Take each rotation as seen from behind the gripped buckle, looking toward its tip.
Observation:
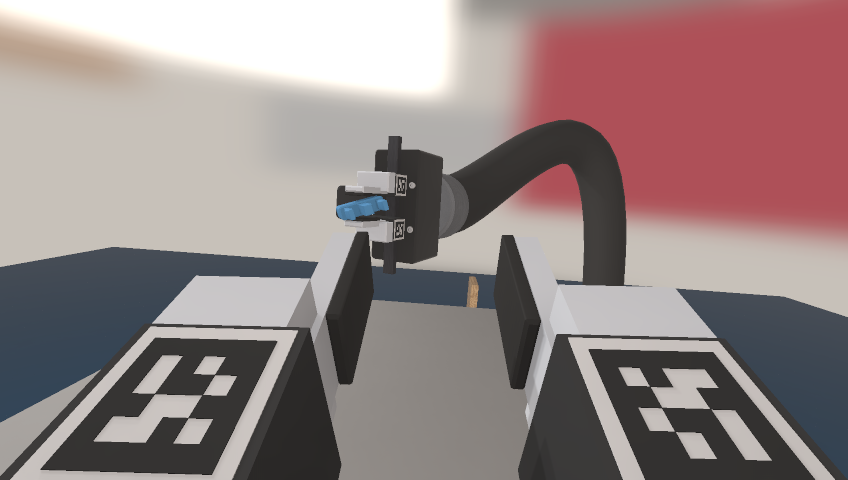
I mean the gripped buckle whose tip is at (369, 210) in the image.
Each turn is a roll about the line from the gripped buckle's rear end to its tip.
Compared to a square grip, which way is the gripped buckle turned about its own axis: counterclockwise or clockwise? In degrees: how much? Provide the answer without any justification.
Clockwise, 18°
